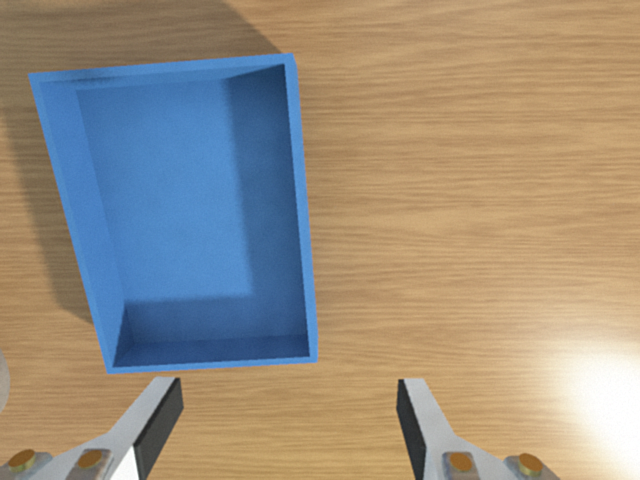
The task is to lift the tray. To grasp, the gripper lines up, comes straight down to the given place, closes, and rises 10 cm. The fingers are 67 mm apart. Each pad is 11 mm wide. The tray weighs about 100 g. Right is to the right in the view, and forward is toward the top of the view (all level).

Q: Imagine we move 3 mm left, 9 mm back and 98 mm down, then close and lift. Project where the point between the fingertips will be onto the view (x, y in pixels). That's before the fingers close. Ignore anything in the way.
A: (300, 292)

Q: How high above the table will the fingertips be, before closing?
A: 11 mm

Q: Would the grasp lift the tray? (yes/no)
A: yes

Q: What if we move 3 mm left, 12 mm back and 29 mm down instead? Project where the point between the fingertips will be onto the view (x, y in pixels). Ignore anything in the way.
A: (288, 369)

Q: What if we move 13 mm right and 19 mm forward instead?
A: (329, 340)

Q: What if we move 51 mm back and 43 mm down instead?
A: (300, 422)

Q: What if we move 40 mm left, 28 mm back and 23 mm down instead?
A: (196, 414)

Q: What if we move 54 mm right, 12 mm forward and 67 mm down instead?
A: (413, 279)

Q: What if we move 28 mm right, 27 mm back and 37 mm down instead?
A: (363, 389)

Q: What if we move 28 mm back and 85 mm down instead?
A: (304, 331)

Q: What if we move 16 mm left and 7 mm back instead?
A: (240, 411)
